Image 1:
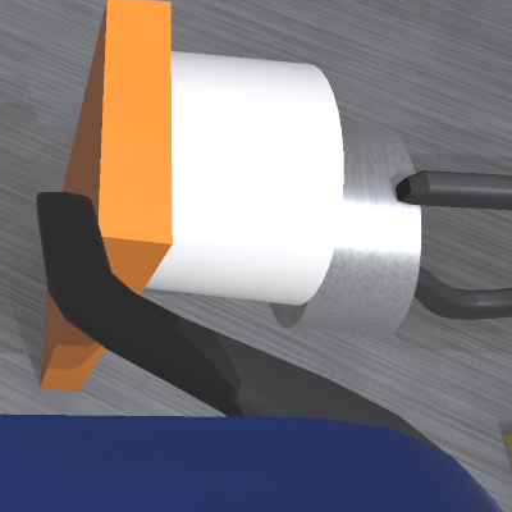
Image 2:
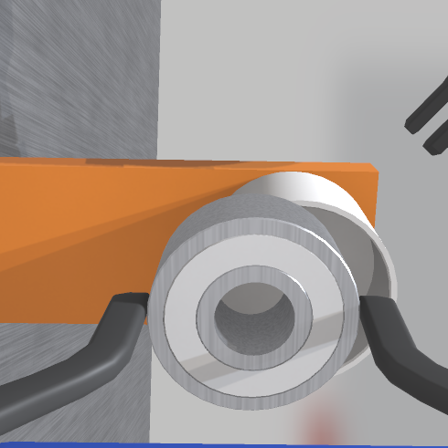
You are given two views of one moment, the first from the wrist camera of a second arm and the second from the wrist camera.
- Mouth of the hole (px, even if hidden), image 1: x=296, y=182
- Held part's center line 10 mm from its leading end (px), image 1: x=339, y=225
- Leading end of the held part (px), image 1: x=286, y=220
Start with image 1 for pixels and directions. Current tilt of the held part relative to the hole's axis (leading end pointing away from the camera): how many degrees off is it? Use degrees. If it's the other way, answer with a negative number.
2.4
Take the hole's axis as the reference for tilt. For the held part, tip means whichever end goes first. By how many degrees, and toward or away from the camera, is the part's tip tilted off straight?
2.4 degrees, away from the camera.
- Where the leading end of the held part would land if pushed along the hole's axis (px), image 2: x=251, y=280
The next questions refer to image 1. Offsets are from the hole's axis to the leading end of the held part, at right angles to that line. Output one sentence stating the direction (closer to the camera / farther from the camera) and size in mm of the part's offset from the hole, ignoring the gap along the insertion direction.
The part is 7.8 mm farther from the camera.
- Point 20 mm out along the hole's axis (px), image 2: x=305, y=344
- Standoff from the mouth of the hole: 1.0 mm
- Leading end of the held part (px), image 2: x=251, y=282
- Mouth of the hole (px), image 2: x=297, y=296
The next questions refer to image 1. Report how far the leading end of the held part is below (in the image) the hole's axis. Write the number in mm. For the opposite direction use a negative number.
7.3
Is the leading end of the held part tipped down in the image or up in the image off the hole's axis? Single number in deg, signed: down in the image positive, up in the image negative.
0.9
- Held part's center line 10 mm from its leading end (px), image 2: x=253, y=303
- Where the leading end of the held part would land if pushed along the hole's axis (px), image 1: x=280, y=219
